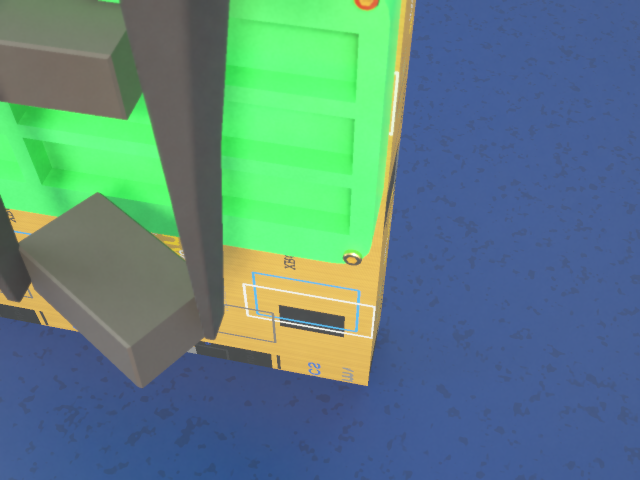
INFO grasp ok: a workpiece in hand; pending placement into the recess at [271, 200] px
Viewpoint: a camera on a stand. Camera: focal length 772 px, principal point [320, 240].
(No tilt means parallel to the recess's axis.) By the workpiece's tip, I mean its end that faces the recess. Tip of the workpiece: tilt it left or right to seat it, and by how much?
Left by 29°

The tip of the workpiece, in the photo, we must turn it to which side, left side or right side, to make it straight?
left

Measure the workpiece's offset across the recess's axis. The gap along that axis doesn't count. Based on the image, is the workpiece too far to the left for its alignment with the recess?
Yes

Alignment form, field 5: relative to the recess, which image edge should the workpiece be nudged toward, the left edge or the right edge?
Right edge
